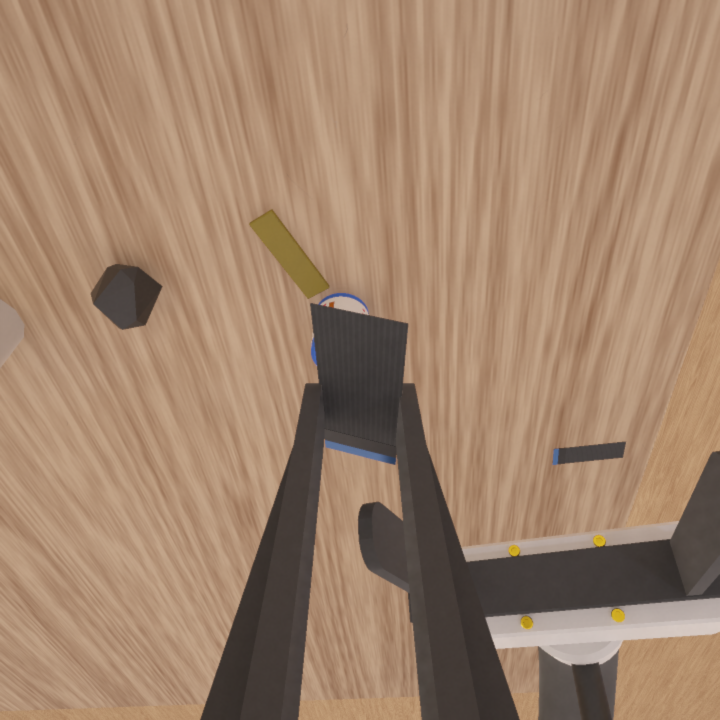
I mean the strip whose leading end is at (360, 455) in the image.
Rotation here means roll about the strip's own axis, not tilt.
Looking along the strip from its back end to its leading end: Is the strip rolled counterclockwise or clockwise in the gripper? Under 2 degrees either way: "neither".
Clockwise

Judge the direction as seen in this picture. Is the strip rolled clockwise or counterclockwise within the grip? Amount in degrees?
Clockwise, 16 degrees

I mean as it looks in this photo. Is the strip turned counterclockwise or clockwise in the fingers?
Clockwise
